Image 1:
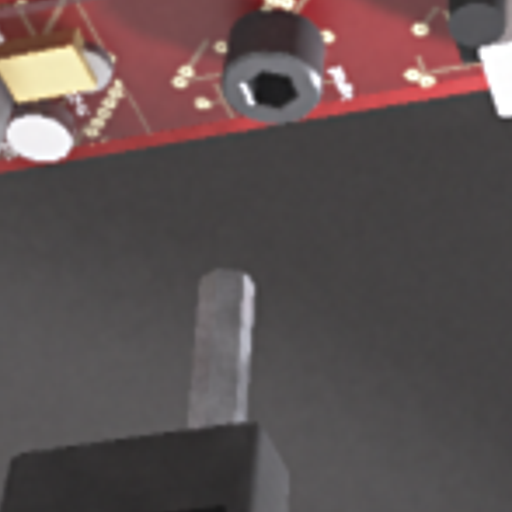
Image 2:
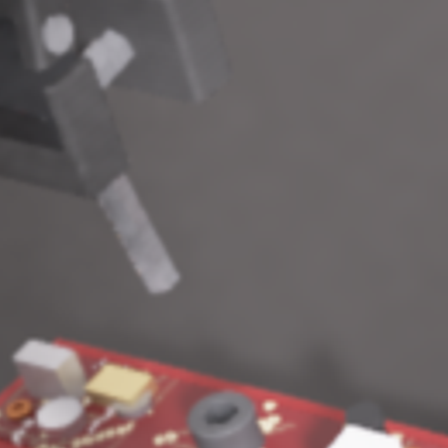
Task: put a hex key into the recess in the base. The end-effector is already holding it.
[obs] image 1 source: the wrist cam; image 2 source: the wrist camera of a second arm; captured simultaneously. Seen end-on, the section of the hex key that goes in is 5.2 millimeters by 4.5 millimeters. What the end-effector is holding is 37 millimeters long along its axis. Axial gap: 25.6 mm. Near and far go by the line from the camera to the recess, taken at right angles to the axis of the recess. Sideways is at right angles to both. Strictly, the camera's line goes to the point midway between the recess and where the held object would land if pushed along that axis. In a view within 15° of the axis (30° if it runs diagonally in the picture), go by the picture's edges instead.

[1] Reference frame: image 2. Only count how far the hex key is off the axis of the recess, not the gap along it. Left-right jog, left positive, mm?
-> -1.0 mm
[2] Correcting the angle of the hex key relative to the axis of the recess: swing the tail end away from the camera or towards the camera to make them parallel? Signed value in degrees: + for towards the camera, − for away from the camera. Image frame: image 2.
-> -5
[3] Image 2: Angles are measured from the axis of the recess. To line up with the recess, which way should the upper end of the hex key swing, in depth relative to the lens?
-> Away from the lens
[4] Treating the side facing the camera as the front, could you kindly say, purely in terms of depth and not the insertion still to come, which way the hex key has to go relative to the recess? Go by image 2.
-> Toward the front
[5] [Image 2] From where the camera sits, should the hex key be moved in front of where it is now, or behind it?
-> in front
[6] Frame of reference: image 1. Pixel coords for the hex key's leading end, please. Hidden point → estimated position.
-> (227, 279)
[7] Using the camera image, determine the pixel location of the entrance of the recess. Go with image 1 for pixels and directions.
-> (270, 90)
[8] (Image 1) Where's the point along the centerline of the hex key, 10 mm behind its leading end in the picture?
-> (220, 372)
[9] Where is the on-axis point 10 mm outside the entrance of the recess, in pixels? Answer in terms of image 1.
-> (262, 159)
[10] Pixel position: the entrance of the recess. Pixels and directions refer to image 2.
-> (219, 412)
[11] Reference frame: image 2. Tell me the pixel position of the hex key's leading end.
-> (162, 282)
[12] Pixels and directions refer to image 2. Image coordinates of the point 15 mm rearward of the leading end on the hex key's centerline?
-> (123, 208)
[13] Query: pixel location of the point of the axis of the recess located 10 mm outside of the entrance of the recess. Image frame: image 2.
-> (201, 364)
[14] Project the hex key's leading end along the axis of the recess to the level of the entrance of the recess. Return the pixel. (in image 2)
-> (211, 408)
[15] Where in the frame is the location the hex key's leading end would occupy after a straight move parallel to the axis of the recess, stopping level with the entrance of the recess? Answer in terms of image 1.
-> (253, 91)
